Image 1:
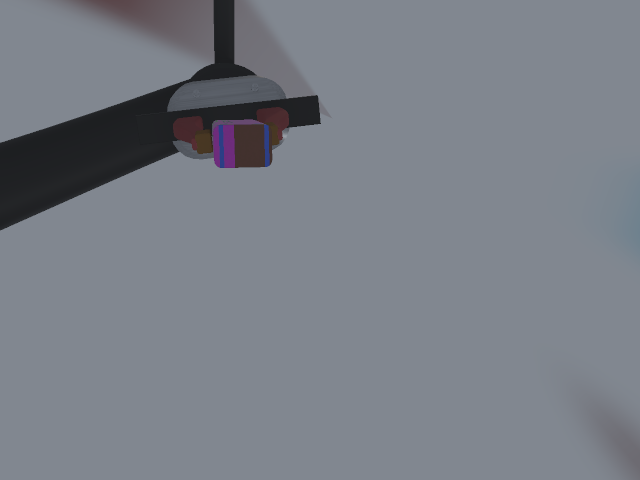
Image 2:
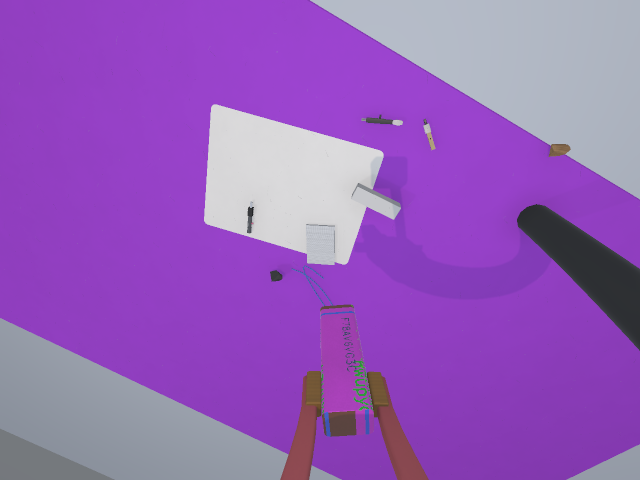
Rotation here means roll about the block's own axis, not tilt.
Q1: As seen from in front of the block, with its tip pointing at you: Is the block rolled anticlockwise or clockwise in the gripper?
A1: clockwise
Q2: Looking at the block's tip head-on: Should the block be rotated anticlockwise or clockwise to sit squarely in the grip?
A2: anticlockwise
